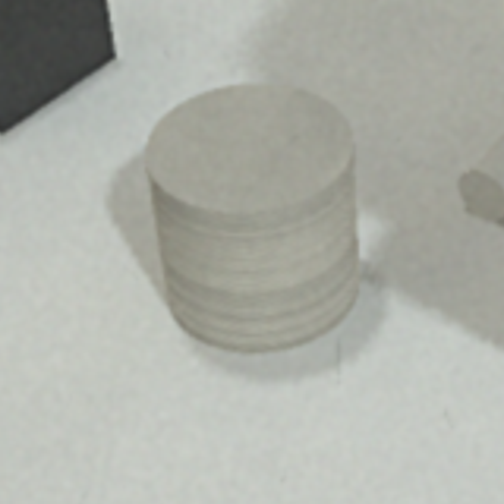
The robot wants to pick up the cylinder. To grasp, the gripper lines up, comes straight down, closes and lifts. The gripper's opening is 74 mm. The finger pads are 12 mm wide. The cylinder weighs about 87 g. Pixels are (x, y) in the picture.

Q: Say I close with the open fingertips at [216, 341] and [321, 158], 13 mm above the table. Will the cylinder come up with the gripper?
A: Yes.
